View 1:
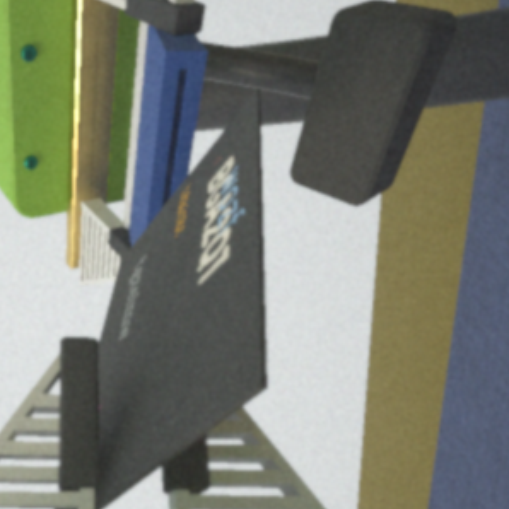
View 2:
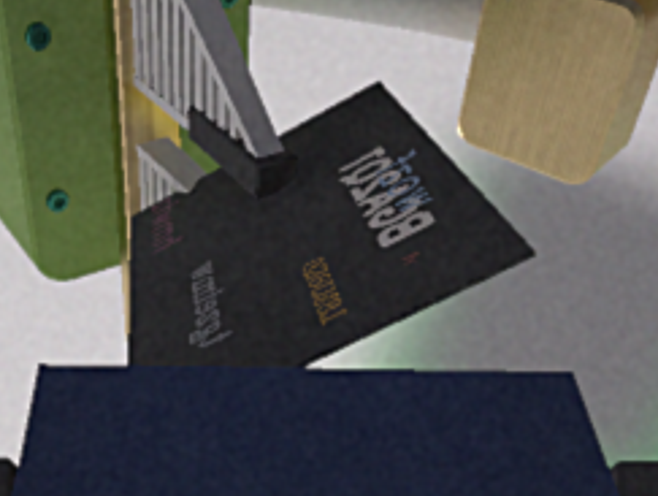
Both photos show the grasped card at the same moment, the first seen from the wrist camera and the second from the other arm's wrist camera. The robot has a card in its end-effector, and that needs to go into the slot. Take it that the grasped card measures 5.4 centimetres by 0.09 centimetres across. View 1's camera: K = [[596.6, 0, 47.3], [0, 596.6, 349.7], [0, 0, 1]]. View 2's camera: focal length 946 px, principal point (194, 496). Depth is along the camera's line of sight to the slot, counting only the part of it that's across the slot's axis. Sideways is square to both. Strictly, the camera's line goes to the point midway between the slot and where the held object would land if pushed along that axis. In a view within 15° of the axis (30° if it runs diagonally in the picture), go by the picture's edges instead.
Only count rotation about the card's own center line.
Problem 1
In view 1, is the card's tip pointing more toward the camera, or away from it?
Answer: away

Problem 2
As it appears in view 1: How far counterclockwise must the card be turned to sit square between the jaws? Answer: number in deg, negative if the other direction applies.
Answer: 27

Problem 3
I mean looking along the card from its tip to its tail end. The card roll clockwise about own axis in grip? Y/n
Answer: no

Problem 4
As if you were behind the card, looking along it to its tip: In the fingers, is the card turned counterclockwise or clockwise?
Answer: clockwise

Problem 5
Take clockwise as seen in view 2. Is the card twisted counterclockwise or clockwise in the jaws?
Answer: counterclockwise
